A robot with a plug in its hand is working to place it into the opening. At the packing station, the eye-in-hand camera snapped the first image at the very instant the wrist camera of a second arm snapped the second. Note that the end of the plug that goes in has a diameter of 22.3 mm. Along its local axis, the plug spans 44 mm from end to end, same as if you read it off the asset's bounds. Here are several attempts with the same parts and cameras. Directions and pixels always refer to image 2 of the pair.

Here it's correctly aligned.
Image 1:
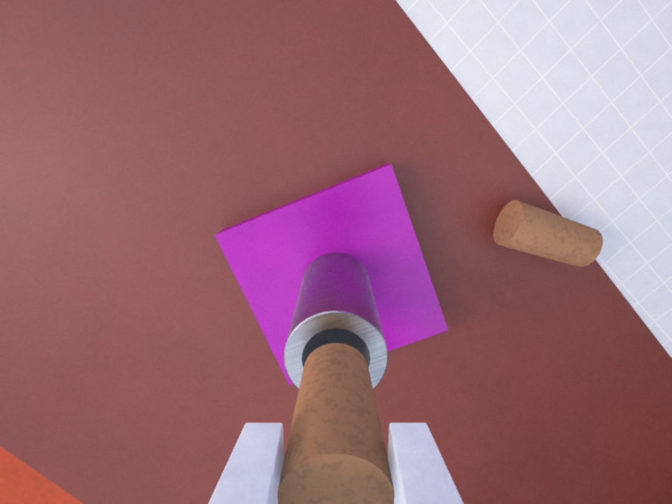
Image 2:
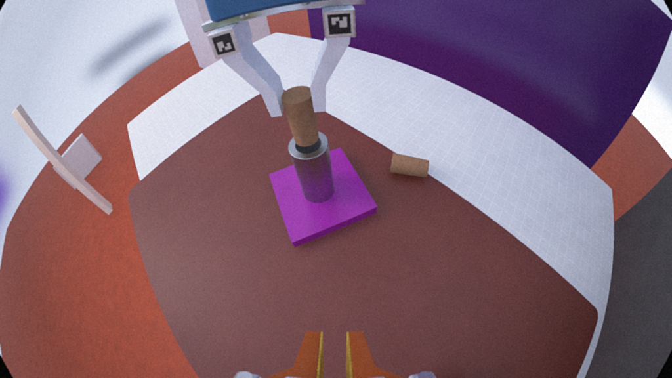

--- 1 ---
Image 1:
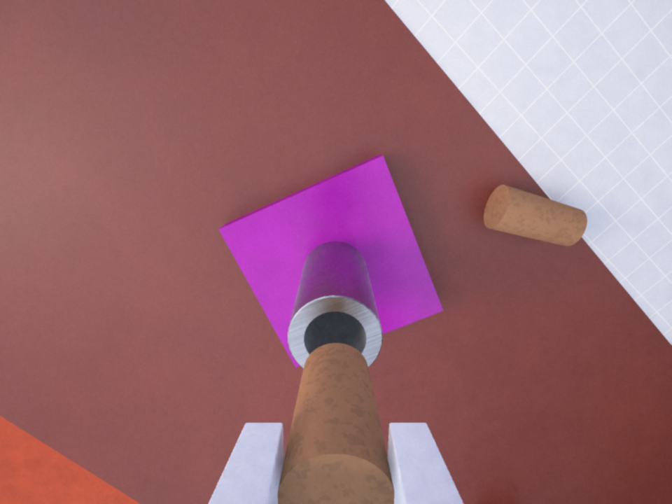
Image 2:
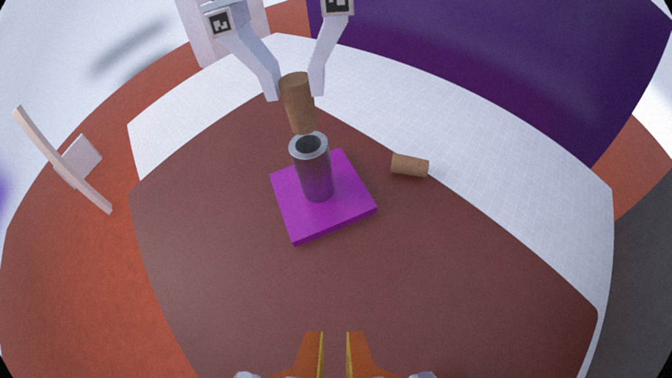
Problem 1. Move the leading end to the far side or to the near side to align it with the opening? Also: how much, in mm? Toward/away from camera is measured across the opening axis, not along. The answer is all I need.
0 mm

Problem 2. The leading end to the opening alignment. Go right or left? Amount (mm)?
0 mm

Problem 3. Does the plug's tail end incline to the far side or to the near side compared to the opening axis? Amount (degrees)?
2° to the far side

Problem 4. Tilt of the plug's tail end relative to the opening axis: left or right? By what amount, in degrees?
0°
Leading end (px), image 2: (304, 126)
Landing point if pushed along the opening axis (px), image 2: (308, 143)

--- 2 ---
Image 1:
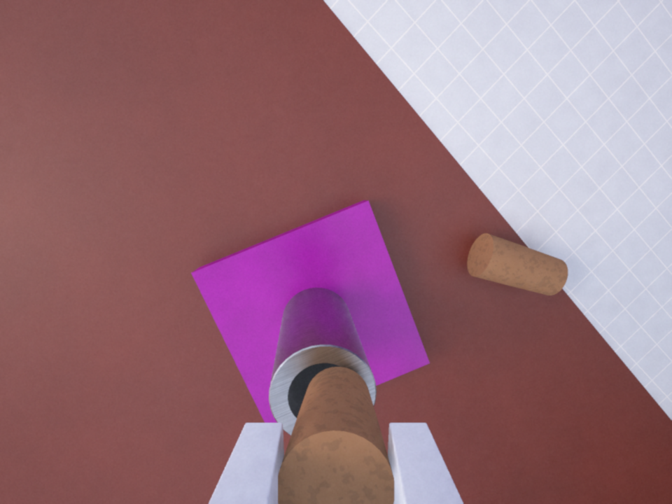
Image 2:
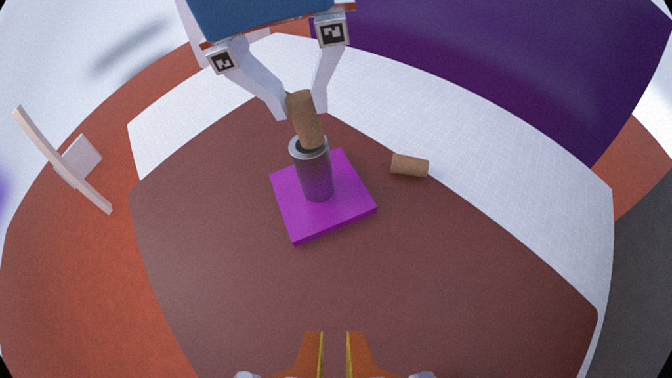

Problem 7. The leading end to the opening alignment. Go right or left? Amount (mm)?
4 mm left

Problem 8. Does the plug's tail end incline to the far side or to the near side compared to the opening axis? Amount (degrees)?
10° to the far side

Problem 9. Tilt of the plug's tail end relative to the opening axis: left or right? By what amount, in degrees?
4° left
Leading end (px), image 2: (312, 141)
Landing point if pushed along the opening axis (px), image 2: (313, 143)

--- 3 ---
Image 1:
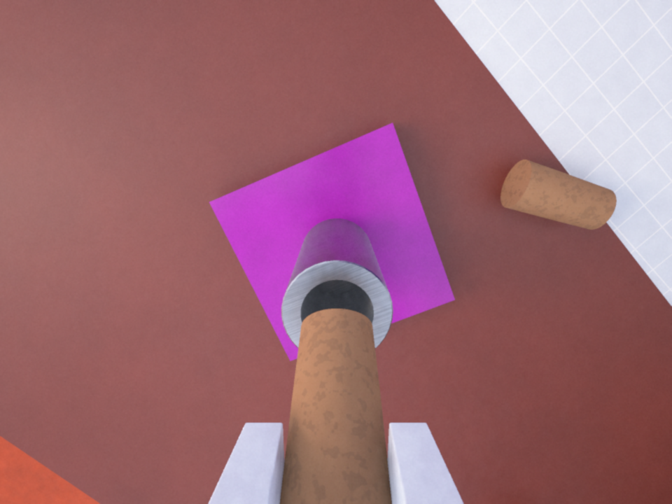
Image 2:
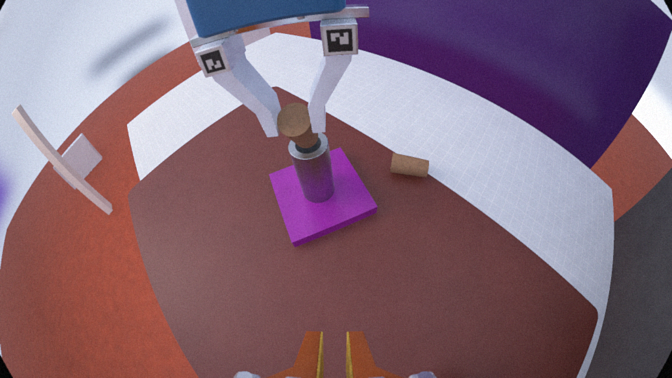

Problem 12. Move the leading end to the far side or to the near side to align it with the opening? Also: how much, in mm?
0 mm

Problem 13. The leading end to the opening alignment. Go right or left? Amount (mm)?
0 mm

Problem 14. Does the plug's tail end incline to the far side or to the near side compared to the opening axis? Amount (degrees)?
31° to the near side

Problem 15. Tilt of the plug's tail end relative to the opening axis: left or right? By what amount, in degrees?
7° left
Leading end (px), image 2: (306, 136)
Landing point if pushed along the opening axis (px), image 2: (307, 143)

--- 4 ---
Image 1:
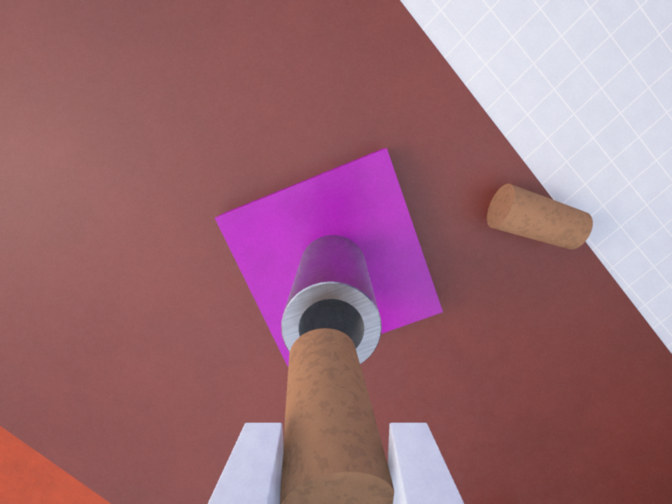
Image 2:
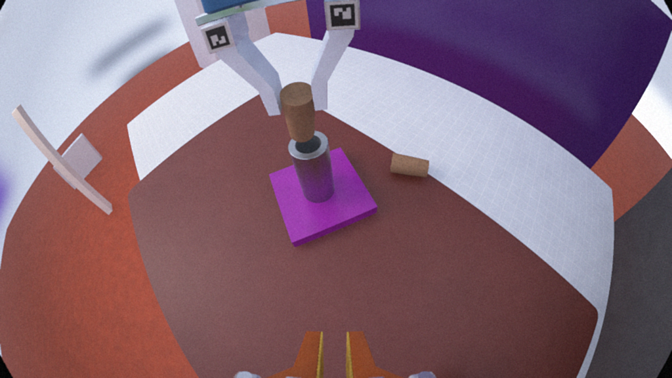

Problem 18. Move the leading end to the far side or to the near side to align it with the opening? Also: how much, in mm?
0 mm

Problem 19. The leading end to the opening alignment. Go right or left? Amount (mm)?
3 mm right

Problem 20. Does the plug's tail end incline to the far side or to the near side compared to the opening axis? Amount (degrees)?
12° to the near side

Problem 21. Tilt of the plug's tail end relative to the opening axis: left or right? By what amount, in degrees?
4° right
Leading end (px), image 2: (302, 131)
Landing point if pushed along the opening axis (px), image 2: (305, 144)

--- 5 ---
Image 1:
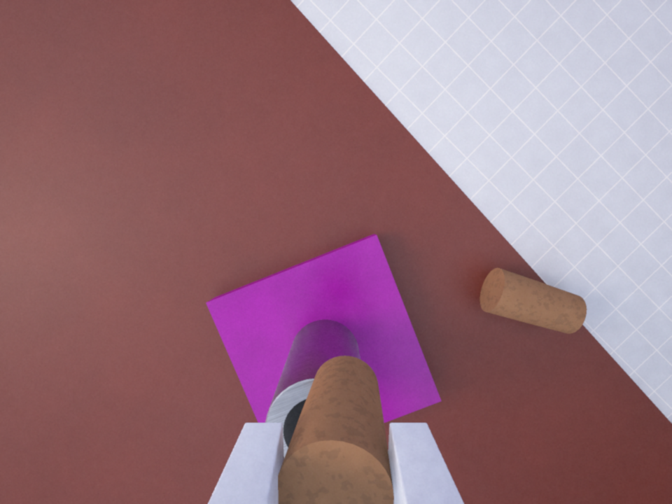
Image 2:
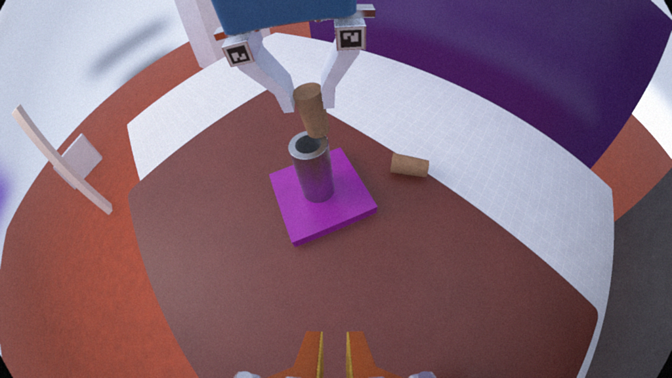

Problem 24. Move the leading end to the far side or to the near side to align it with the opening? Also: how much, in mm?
14 mm to the near side

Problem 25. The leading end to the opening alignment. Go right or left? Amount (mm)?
11 mm left

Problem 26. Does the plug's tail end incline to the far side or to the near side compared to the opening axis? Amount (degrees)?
2° to the near side

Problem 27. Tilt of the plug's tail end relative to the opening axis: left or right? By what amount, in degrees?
5° left
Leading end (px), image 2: (318, 130)
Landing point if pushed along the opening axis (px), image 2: (318, 130)
